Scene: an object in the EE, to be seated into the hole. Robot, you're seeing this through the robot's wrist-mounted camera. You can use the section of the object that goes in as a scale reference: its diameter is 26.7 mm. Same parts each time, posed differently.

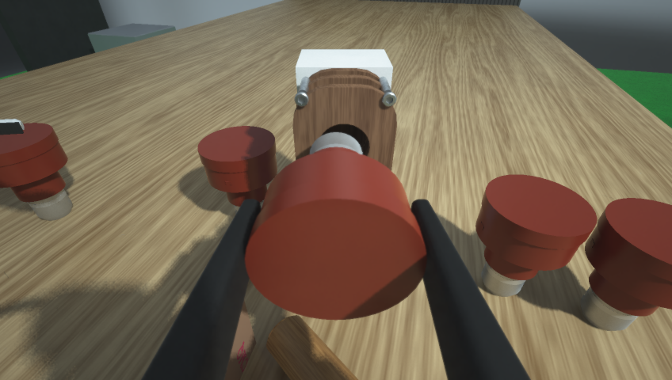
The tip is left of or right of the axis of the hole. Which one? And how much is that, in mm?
4.0 mm left

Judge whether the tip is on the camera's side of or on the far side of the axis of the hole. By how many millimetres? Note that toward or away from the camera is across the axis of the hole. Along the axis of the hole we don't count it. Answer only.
1.6 mm to the camera's side

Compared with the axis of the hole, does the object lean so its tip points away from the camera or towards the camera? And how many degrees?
0.0 degrees
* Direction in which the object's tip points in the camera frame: [0.00, -0.59, 0.81]

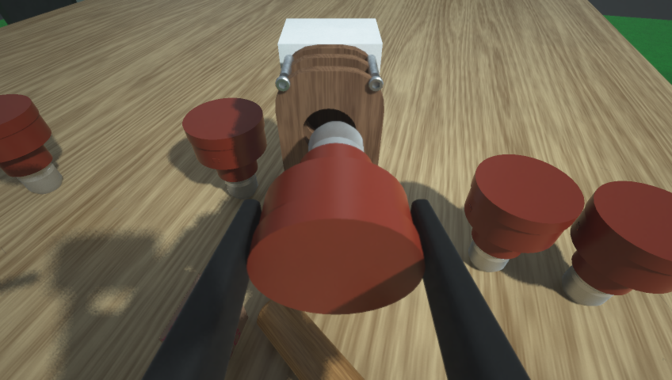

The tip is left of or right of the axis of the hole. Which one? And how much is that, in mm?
3.5 mm right

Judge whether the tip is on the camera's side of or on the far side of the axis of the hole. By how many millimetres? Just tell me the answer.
0.1 mm to the far side

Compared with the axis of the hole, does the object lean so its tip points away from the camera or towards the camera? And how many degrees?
0.0 degrees
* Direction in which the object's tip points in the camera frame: [0.00, -0.70, 0.72]

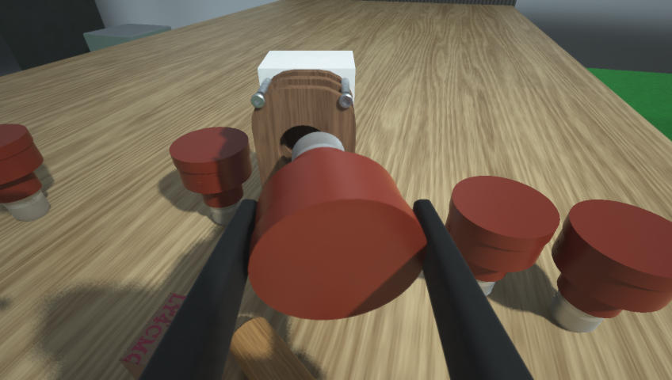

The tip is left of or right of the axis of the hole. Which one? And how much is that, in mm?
6.7 mm right

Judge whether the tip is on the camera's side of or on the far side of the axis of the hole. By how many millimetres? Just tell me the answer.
3.4 mm to the camera's side
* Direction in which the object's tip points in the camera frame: [-0.14, -0.59, 0.79]

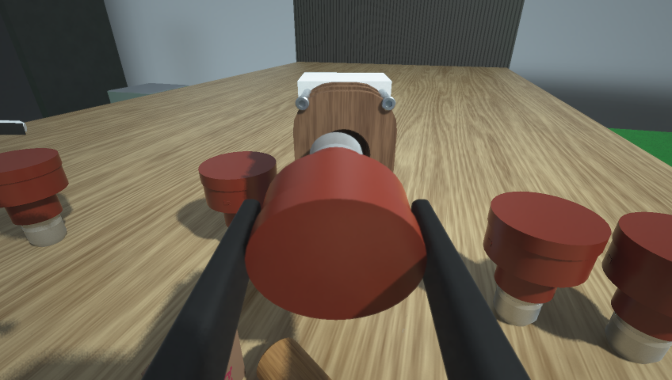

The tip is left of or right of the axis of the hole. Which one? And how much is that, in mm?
4.0 mm left

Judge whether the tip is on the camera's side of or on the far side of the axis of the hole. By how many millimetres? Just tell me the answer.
3.3 mm to the camera's side

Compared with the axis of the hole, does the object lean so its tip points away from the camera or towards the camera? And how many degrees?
9.8 degrees towards
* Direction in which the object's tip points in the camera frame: [0.00, -0.59, 0.81]

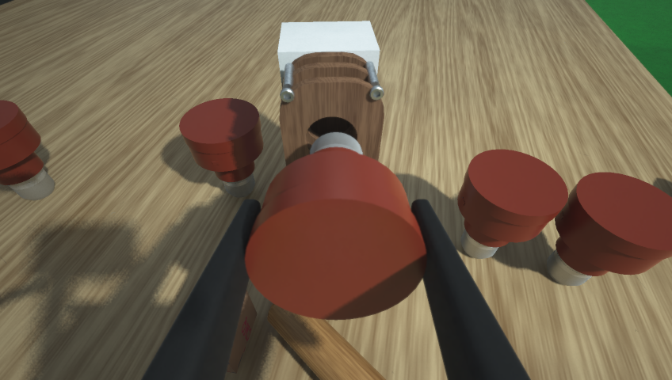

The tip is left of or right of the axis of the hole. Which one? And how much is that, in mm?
1.9 mm right

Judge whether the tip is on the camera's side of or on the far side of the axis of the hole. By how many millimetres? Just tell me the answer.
0.7 mm to the far side

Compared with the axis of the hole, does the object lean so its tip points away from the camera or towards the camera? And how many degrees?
11.2 degrees away
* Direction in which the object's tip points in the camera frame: [0.00, -0.59, 0.81]

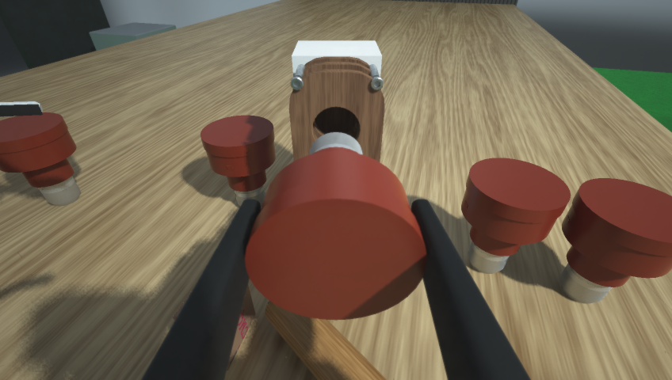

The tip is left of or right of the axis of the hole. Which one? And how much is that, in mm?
0.0 mm

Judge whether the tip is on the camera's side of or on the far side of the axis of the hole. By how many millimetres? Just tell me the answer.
0.0 mm

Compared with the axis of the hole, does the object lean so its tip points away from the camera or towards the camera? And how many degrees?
0.0 degrees
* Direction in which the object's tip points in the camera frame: [0.00, -0.59, 0.81]

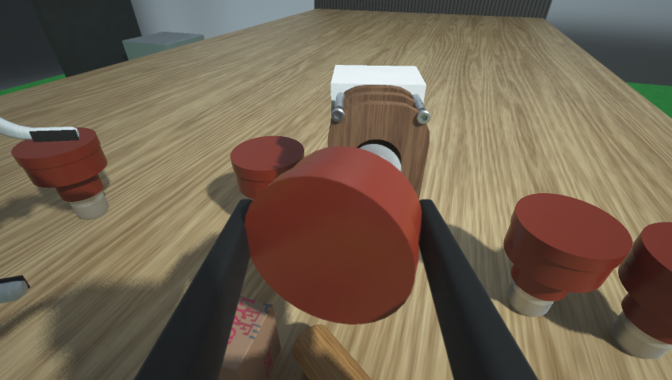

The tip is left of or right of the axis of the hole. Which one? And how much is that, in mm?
1.0 mm right

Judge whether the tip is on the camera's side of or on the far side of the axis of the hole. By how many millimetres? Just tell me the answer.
3.2 mm to the camera's side

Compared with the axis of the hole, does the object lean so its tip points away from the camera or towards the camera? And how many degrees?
8.5 degrees away
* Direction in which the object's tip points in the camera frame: [0.33, -0.45, 0.83]
